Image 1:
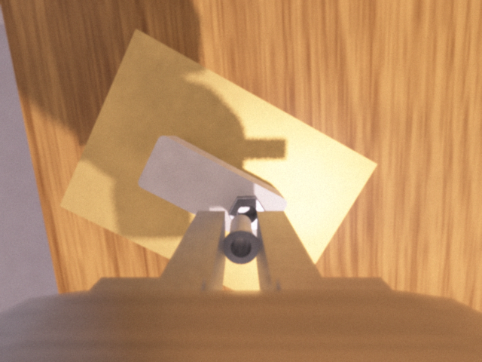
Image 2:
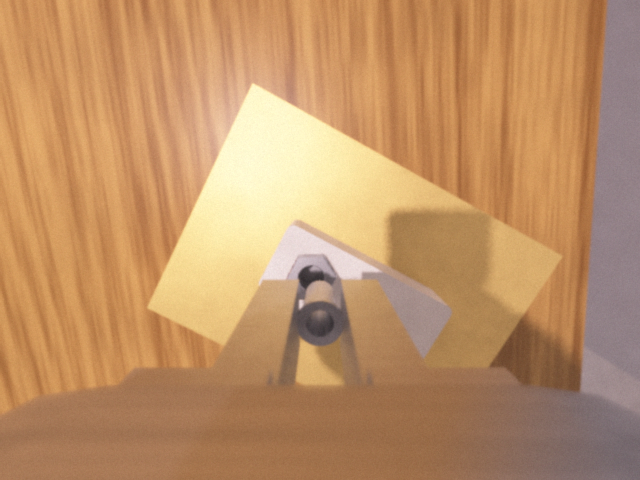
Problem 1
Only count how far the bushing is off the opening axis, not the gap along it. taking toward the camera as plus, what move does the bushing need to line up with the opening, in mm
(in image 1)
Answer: -0.8 mm
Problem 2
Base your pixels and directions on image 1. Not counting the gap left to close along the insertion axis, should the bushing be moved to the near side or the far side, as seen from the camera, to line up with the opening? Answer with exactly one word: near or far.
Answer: far
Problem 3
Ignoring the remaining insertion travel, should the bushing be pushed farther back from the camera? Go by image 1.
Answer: Yes.
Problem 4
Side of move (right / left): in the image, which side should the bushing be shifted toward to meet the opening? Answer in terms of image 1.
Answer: Right
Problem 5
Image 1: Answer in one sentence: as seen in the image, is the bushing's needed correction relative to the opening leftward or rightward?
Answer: Its needed correction is rightward.
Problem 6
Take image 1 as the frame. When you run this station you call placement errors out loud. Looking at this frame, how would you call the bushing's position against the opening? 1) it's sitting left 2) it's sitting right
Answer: 1
